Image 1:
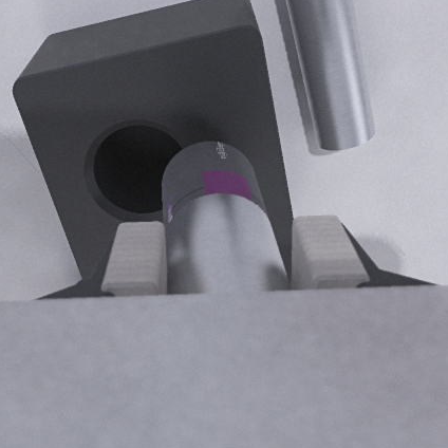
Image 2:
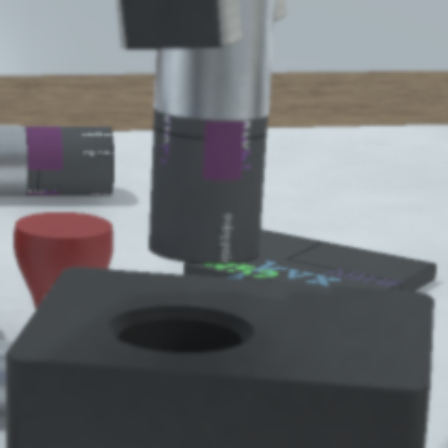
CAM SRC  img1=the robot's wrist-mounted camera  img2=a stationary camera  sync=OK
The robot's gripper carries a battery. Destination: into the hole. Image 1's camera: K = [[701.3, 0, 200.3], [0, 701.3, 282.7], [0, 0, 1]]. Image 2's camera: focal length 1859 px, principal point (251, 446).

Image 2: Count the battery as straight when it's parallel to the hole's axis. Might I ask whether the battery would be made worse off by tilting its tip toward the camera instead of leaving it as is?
Yes

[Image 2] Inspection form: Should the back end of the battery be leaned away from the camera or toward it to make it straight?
The back end should be leaned 3° toward the camera.

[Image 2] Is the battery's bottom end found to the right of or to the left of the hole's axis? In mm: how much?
right, 3.7 mm

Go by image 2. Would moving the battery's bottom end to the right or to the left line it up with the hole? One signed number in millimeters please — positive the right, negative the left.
-3.7

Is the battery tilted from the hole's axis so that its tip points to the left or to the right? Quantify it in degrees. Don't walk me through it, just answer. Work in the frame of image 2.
left, 1 degree

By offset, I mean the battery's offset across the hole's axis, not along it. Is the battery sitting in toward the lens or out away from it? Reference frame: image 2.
out
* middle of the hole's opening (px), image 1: (140, 174)
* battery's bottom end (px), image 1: (208, 185)
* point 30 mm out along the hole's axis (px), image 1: (130, 236)
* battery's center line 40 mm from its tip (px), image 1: (225, 280)
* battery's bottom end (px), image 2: (203, 252)
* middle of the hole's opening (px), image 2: (180, 328)
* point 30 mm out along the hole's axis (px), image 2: (186, 165)
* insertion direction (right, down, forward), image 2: [-0.05, 0.92, 0.38]
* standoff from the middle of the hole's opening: 9.8 mm
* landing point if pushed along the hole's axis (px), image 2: (202, 302)
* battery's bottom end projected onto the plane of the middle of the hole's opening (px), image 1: (208, 167)
